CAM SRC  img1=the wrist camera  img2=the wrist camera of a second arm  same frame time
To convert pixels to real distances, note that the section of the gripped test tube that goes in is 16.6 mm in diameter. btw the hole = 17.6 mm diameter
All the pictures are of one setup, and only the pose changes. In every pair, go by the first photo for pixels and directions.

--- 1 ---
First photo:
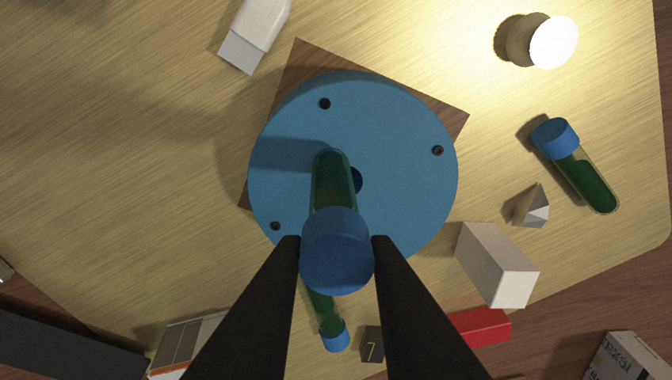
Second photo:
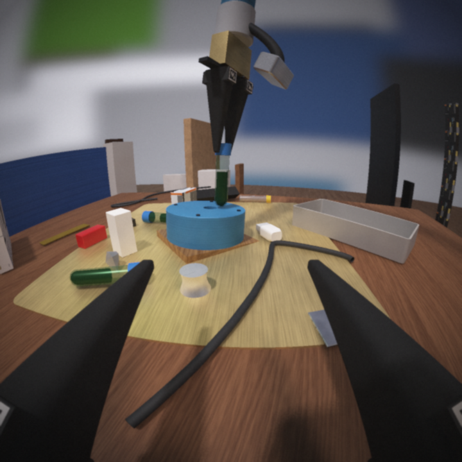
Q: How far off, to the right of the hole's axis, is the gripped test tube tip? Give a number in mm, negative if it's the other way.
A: -6
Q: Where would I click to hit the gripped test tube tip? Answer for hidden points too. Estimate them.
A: [330, 160]
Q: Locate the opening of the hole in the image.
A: [344, 182]
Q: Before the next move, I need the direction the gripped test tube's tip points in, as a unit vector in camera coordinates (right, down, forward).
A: [-0.03, -0.42, 0.91]

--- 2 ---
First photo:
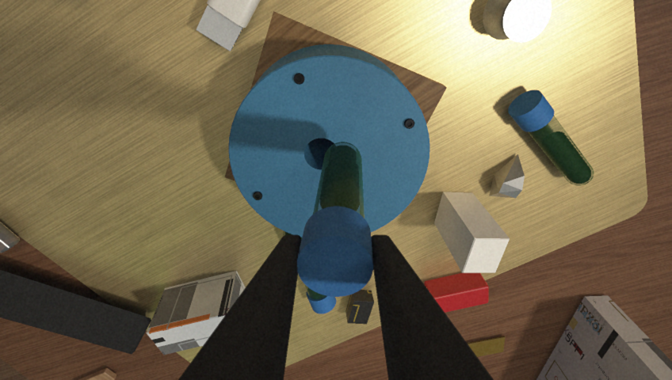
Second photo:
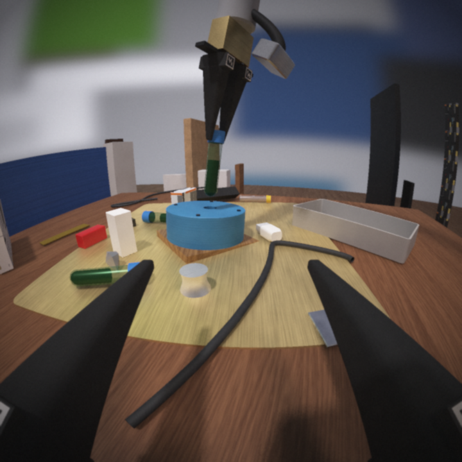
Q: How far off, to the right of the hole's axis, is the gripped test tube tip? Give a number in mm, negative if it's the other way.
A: 11
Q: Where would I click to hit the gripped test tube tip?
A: [343, 154]
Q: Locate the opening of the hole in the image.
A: [321, 154]
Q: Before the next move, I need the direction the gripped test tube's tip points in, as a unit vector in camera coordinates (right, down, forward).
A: [0.05, -0.46, 0.89]

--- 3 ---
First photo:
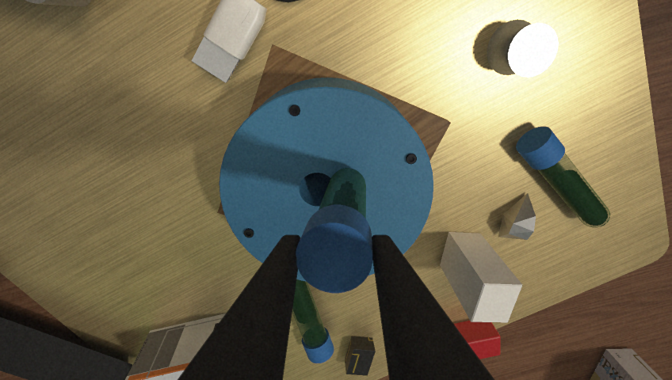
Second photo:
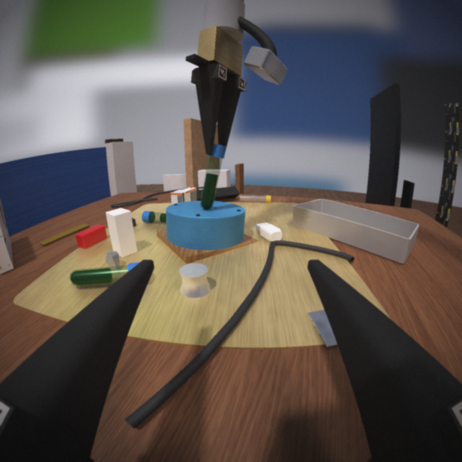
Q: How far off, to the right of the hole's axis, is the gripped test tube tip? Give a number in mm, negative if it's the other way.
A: 15
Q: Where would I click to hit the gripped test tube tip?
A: [348, 181]
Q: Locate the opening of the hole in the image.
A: [317, 189]
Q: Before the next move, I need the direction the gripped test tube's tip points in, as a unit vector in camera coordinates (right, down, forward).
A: [0.08, -0.27, 0.96]

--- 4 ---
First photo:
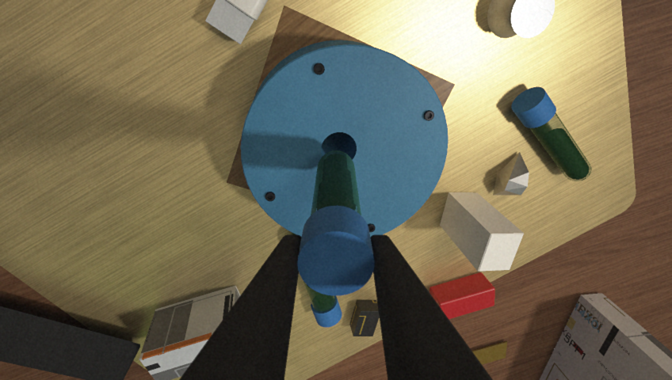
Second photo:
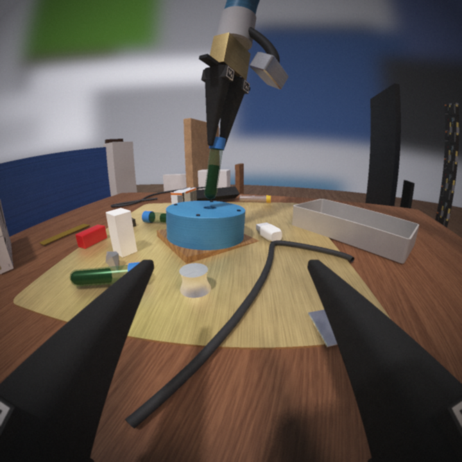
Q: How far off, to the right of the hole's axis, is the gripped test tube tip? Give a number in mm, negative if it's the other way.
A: -3
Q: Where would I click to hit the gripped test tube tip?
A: [335, 163]
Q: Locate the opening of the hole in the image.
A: [338, 149]
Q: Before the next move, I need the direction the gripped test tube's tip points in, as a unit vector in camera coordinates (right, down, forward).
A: [0.00, -0.39, 0.92]

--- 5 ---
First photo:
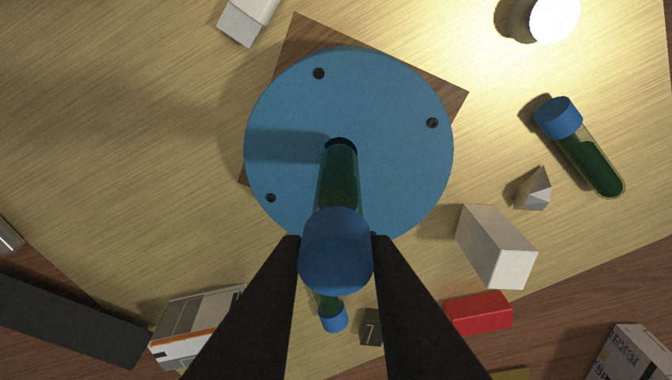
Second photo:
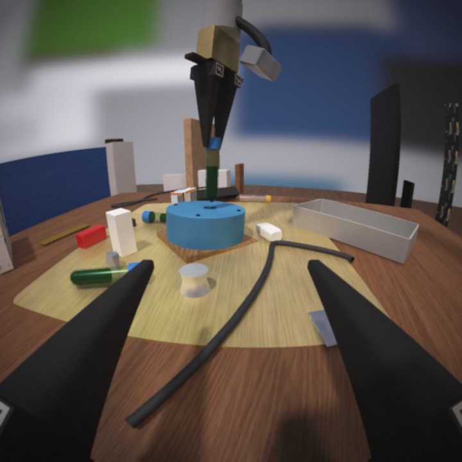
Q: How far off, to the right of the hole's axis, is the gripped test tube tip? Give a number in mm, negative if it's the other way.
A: 0
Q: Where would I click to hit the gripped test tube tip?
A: [339, 156]
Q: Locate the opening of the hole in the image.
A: [339, 154]
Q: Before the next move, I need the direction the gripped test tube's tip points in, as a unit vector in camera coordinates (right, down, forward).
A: [0.02, -0.44, 0.90]
